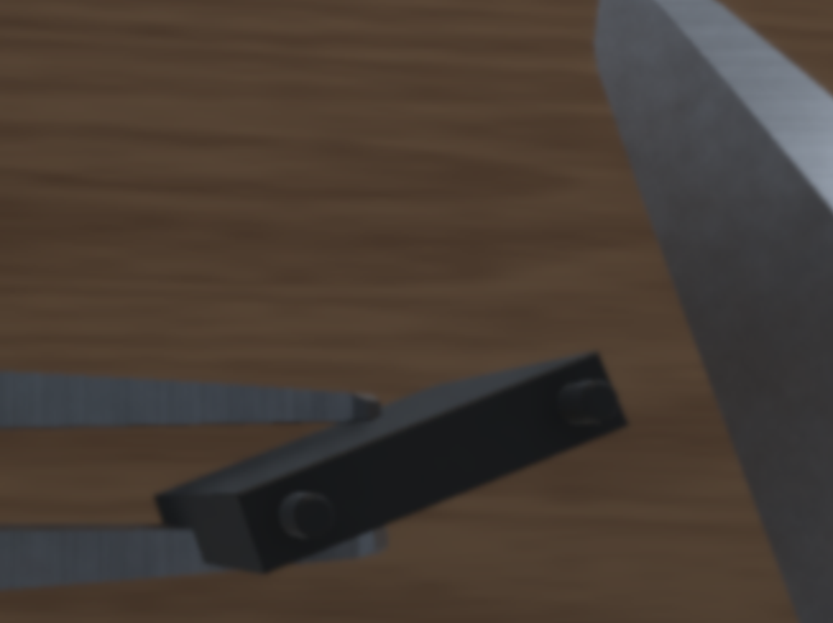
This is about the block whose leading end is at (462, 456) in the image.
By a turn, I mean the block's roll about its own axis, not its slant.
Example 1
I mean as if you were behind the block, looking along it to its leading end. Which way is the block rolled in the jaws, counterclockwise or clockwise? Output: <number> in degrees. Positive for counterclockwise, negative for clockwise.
-19

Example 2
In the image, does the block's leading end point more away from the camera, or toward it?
Toward

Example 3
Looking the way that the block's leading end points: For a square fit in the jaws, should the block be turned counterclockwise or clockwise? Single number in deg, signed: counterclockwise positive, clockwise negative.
19
